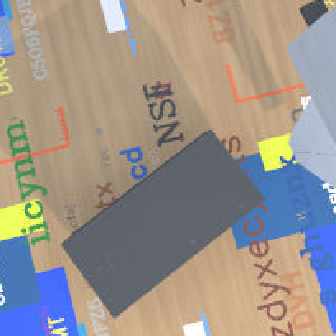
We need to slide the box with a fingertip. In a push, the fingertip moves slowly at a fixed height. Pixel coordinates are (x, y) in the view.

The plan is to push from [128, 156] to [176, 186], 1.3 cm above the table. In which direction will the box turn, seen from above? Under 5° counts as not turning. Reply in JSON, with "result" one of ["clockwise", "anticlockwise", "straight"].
{"result": "clockwise"}
